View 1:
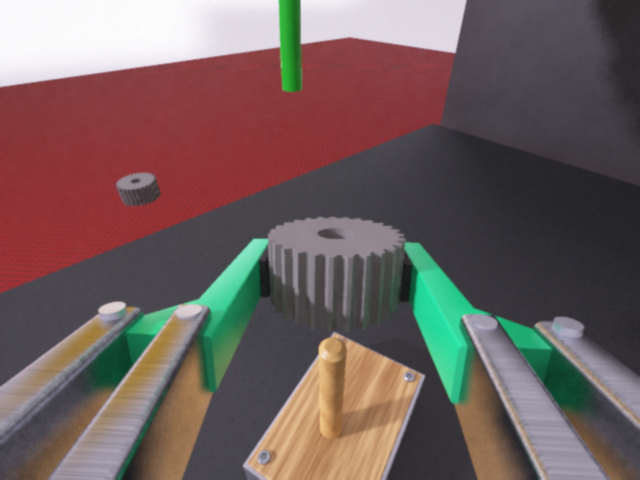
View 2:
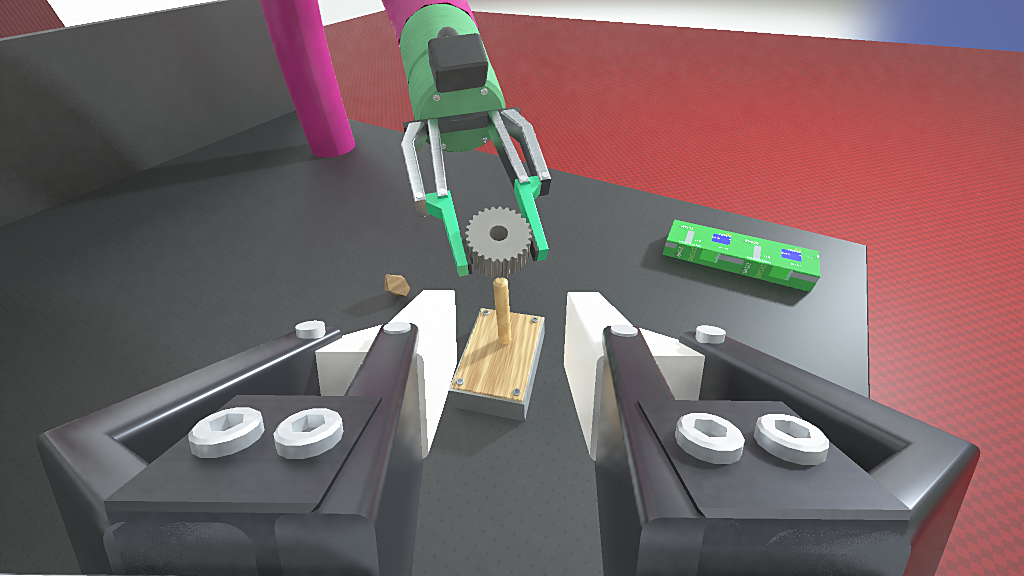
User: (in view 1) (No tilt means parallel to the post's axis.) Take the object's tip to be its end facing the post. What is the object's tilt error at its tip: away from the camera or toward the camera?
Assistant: The tip is off by 19.9° toward the camera.
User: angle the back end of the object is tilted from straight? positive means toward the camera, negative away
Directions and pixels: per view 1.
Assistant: -19.9°
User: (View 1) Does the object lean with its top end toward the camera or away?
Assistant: away
